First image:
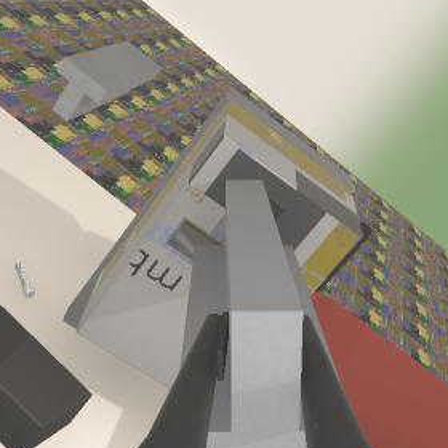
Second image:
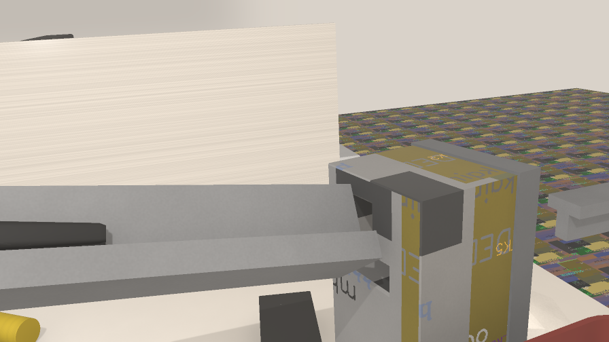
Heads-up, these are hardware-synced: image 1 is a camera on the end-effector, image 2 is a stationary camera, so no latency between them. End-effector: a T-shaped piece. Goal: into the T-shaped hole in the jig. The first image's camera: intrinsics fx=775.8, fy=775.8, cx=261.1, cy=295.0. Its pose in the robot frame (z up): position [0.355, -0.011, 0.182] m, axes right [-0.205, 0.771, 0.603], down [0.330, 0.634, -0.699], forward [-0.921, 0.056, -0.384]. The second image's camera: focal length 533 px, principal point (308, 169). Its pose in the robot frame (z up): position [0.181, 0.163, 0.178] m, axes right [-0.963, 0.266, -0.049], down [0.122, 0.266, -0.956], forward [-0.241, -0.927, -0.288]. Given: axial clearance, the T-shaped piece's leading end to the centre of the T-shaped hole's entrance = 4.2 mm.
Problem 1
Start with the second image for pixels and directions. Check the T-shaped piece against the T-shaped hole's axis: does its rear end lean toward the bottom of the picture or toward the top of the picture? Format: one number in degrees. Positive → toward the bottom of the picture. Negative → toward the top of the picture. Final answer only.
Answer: -11
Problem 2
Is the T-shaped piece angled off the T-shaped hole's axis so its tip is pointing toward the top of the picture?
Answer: No
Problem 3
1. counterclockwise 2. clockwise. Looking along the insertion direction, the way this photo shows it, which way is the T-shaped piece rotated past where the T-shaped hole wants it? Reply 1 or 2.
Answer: 1
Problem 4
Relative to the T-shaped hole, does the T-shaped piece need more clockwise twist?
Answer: Yes.
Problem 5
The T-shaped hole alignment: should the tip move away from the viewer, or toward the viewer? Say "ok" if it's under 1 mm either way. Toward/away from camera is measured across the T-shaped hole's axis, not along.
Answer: Away
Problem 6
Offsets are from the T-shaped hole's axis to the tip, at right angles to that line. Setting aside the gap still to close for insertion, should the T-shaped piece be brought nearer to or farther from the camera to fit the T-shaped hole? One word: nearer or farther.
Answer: farther
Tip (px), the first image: (243, 228)
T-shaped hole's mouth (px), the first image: (235, 236)
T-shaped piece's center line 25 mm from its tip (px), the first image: (246, 247)
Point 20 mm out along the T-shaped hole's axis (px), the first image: (233, 263)
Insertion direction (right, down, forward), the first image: [0.01, -0.48, 0.88]
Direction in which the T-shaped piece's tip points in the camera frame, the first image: [-0.05, -0.31, 0.95]
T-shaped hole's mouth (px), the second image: (361, 238)
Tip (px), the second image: (351, 227)
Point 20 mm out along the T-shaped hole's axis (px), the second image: (317, 252)
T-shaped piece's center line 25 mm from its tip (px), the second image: (292, 230)
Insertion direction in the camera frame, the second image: [0.87, -0.18, 0.46]
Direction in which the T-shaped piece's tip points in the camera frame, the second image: [0.89, 0.01, 0.45]
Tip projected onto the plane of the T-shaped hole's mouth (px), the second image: (360, 225)
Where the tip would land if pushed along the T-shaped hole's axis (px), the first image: (244, 223)
